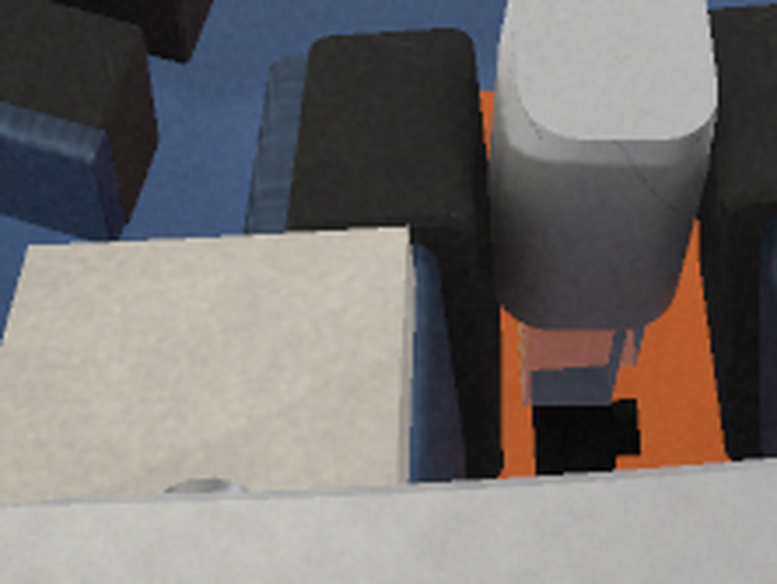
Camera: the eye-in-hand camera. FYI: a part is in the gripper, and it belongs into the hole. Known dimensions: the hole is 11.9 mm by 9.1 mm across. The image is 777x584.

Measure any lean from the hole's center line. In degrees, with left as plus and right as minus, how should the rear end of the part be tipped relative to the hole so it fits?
+8°
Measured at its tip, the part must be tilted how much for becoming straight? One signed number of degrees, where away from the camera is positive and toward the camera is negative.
+6°
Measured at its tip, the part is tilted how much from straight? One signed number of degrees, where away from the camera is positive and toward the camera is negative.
-6°
